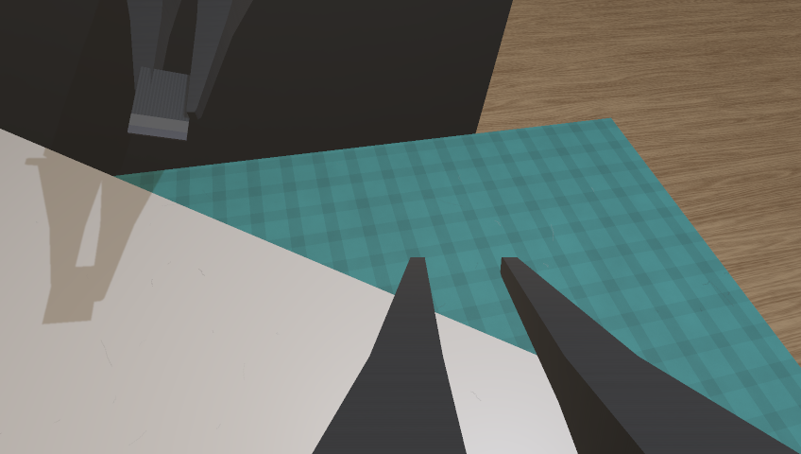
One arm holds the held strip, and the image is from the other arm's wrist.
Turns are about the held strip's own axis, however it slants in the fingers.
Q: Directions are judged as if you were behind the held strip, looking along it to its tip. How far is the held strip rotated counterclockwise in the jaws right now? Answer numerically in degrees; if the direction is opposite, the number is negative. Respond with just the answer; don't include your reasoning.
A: 17

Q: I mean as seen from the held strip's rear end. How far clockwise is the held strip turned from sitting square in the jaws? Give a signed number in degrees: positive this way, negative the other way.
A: -17

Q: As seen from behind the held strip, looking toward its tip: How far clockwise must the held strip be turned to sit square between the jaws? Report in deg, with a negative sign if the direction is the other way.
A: 17
